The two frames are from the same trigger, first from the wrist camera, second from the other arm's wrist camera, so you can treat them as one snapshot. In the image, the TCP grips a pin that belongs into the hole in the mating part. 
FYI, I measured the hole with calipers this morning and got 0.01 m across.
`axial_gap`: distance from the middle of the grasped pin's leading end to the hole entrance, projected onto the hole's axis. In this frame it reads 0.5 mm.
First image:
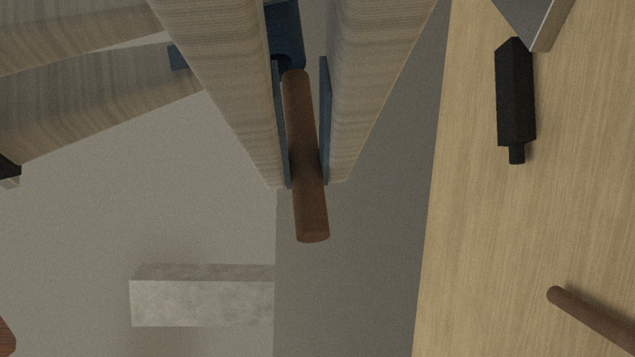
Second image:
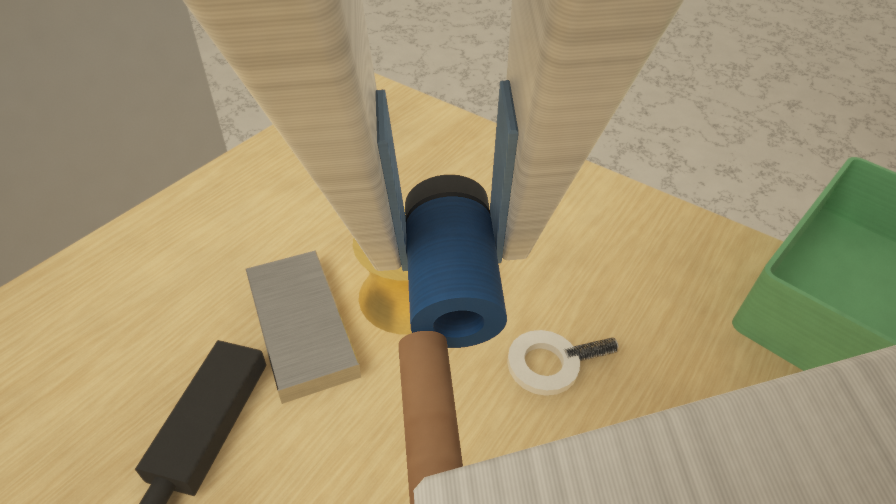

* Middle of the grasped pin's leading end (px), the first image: [295, 78]
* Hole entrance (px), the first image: [278, 64]
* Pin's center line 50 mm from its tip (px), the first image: [310, 210]
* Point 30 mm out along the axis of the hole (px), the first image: [286, 142]
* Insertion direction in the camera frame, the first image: [-0.12, -0.90, 0.43]
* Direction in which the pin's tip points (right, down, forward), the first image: [-0.11, -0.88, 0.46]
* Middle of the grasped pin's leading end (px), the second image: [422, 343]
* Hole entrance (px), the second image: [458, 324]
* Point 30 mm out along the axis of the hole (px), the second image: [475, 484]
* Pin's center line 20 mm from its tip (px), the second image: [432, 441]
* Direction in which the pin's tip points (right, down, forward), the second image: [-0.11, -0.78, 0.61]
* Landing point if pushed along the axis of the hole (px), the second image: [422, 341]
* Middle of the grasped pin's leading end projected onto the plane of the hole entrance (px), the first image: [295, 77]
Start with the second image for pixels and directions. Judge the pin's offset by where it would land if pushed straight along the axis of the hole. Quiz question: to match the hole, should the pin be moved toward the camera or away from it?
Toward it
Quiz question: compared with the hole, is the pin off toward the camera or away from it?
Away from it
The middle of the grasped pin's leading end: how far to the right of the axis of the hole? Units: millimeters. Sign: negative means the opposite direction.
-7.4
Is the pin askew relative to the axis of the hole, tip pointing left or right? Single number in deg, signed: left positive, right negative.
2
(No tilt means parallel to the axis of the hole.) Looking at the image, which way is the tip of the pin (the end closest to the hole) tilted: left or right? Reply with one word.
left
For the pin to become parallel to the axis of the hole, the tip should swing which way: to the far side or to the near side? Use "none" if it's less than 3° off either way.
none
